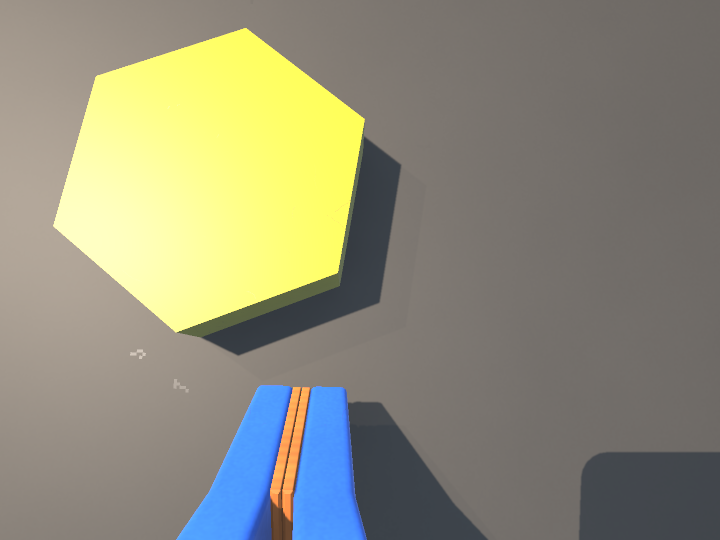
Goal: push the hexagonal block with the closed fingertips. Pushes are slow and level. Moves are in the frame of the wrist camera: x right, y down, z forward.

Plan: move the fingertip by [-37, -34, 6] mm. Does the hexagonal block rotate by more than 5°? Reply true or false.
true
